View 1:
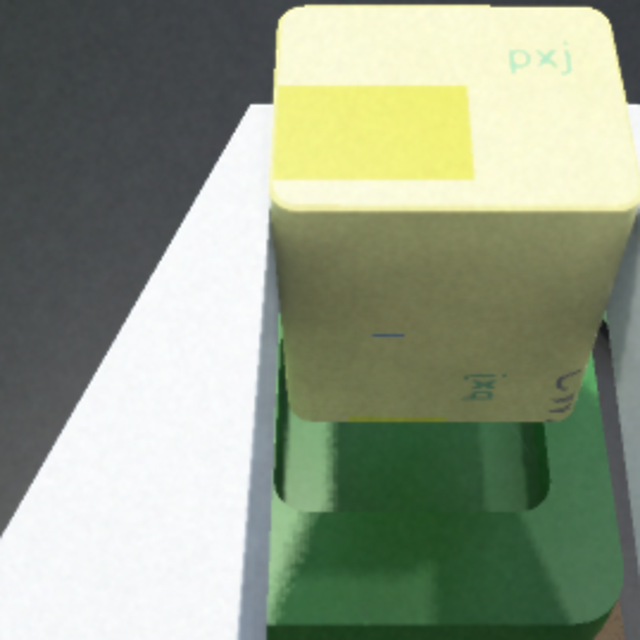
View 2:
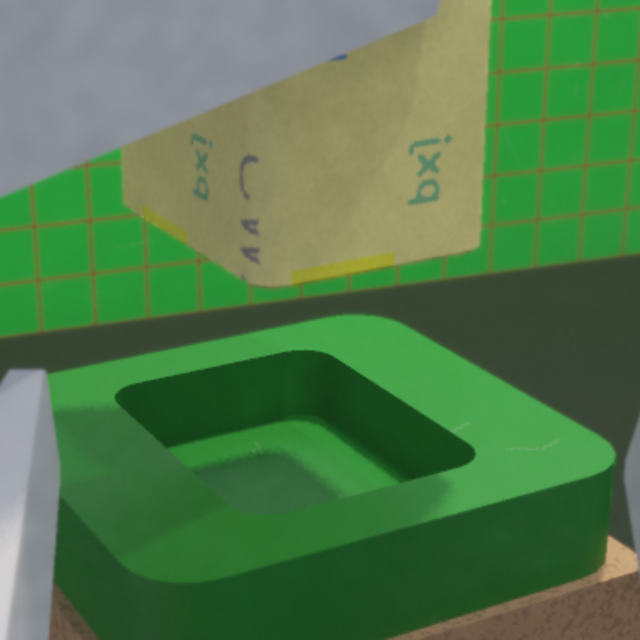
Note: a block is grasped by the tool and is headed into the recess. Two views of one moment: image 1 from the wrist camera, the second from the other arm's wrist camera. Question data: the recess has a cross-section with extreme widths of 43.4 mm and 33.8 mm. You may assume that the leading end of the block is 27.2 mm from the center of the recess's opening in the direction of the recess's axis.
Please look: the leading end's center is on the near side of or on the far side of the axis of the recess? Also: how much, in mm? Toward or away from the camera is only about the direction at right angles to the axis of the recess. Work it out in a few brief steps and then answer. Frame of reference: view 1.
View 1: leading end at [427, 325], recess at [409, 408]
View 2: leading end at [293, 225], recess at [286, 422]
Let g be the gap along the axis, d the offset away from view 1's camera, and s the offset to the right in view 1
s ≈ 1.6 mm
In view 1 it looks 12.0 mm out along the axis: 0.43 g + 0.9 d - 0.01 s = 12.0
In view 2 it looks 24.1 mm out along the axis: 0.91 g + 0.16 d - 0.39 s = 24.1
Solving: g = 27.1 mm, d = 0.4 mm
=> 0.4 mm to the far side
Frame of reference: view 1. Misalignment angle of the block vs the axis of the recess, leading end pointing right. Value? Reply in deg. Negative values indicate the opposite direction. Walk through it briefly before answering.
Leading end at [427, 325]
50 mm back along its center line: [449, 105]
If it were straight, that would be at [448, 105]
The difference has a component of 1.0 px right
At about 8.86 px/mm, that's 1.0 / 8.86 = 0.1 mm
Its back end leans asin(0.1 / 50) = 0° that way
=> 0
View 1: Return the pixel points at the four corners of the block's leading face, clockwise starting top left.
[297, 241], [549, 241], [572, 419], [291, 419]
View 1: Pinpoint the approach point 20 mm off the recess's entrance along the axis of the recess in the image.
[414, 349]
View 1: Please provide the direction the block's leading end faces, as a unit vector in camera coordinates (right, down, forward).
[0.00, 0.65, 0.76]
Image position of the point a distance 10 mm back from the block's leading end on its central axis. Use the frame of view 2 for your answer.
[292, 145]
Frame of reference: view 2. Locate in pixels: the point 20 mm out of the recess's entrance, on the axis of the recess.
[286, 277]
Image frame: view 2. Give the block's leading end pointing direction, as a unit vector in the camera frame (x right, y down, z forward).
[0.02, 0.93, 0.38]
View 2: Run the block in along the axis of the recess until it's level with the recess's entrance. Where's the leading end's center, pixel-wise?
[293, 427]
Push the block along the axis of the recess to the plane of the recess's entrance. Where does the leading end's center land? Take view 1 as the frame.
[419, 408]
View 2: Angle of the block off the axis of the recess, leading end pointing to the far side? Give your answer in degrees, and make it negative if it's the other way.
0
